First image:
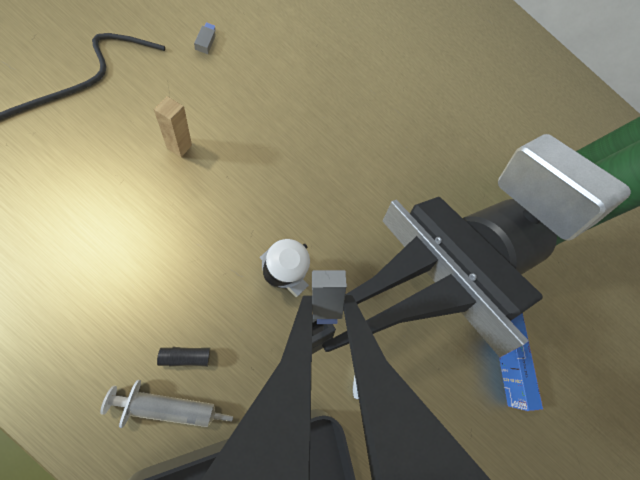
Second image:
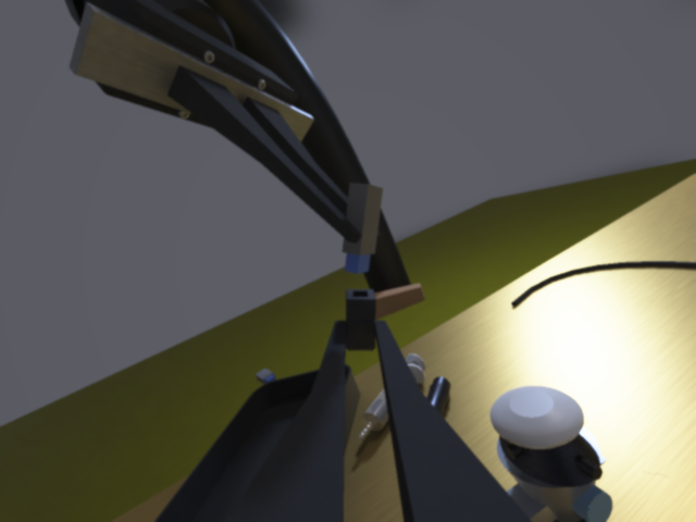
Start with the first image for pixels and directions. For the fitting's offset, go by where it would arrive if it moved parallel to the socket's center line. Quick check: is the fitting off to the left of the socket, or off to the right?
It's off to the right.

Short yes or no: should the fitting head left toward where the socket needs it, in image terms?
Yes

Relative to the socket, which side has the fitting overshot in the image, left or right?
Right

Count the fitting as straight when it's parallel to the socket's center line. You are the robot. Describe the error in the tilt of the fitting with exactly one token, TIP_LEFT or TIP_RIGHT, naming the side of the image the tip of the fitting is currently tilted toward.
TIP_RIGHT

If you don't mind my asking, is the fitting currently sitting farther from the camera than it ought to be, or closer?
farther

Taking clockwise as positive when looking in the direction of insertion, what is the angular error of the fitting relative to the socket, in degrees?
30°

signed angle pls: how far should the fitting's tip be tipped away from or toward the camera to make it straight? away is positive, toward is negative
+4°

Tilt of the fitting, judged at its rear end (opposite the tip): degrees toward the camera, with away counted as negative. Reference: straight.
-4°

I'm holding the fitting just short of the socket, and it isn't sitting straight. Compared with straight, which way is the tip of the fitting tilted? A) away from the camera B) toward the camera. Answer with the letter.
B
